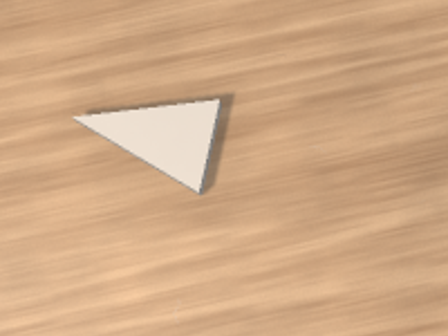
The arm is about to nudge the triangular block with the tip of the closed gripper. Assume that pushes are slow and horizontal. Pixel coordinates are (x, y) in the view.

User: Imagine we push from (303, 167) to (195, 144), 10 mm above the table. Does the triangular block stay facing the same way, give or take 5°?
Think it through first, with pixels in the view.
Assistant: In the view, it goes mostly left.
The center of mass is at (165, 138).
The push's line passes through the center of mass.
Pushing left, through the center of mass, slides it with almost no turn.
Answer: Yes
